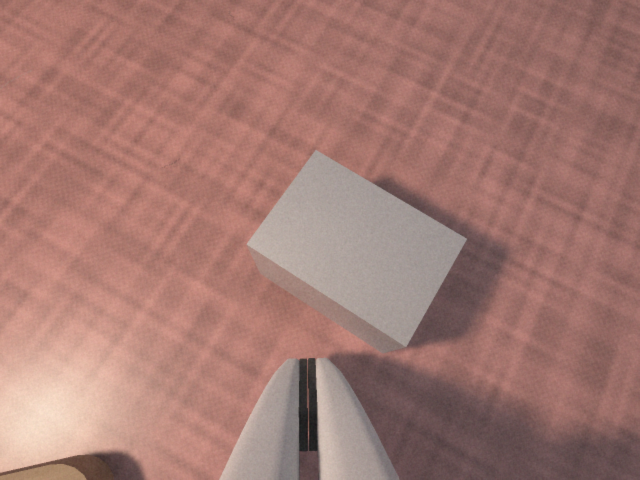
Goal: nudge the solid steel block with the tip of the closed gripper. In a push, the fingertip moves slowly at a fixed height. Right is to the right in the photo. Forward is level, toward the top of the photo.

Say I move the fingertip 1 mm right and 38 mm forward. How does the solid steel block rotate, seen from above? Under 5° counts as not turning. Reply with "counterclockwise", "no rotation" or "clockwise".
clockwise
